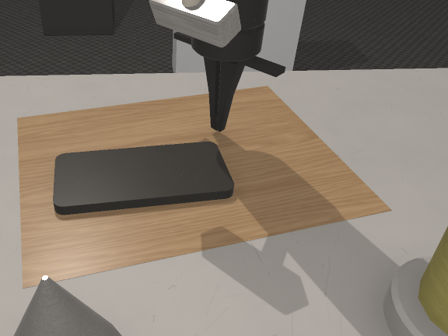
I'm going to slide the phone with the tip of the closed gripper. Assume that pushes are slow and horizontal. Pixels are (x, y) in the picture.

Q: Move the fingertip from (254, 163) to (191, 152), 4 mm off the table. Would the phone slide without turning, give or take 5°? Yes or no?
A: No
